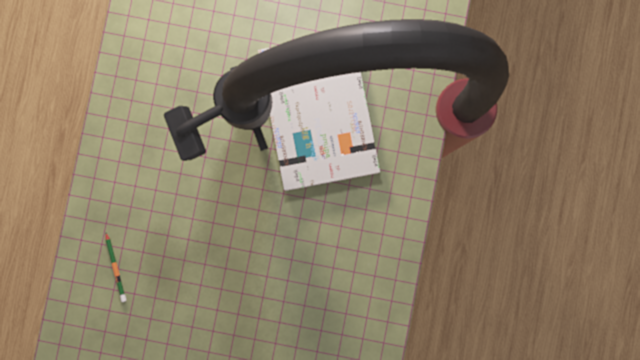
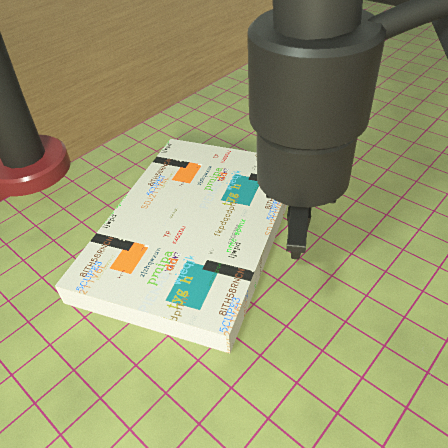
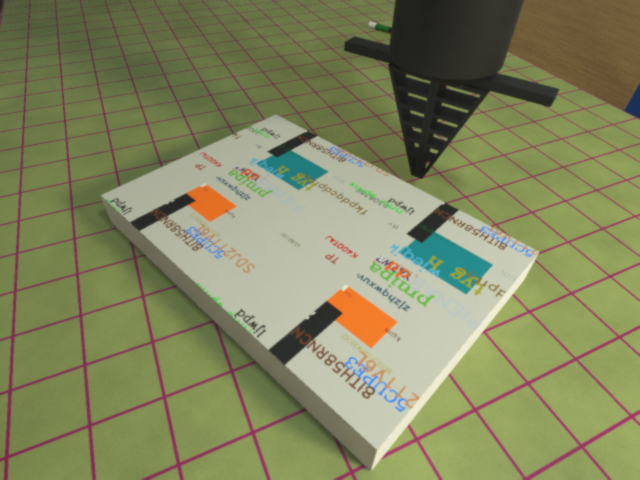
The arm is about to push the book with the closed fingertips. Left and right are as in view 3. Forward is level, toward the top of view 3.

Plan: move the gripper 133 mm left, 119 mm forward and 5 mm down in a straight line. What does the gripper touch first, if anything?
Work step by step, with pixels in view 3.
Path of the gripper's tip: (418, 174) to (248, 98)
Height above the table: 14 mm to 9 mm
Nothing is in the way.
Answer: Nothing
